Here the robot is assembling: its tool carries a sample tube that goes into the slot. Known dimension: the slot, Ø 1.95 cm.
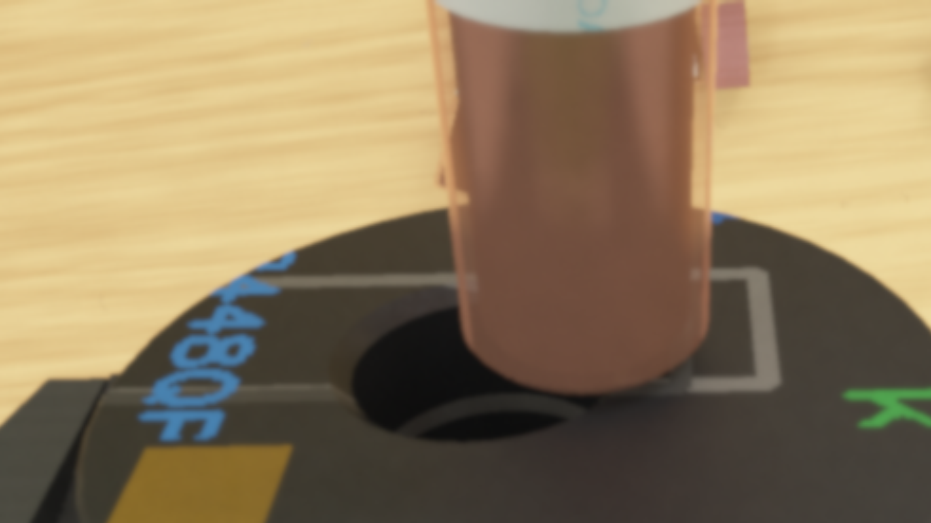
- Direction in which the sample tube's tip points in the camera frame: [-0.01, 0.75, 0.66]
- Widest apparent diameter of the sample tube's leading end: 218 px
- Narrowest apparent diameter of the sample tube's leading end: 122 px
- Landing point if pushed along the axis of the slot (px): [587, 345]
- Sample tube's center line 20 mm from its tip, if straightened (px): [567, 56]

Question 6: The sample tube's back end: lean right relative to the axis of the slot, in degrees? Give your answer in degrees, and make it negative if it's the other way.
1
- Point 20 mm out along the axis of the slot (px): [447, 86]
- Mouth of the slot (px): [482, 353]
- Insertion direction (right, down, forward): [0.02, 0.77, 0.63]

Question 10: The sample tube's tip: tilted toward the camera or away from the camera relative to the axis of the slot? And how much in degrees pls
Away, 2°

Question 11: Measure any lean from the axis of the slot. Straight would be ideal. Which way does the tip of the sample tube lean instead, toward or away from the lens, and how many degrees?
Away from the lens, 2°
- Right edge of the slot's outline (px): [614, 341]
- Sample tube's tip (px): [586, 328]
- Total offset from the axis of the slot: 8 mm
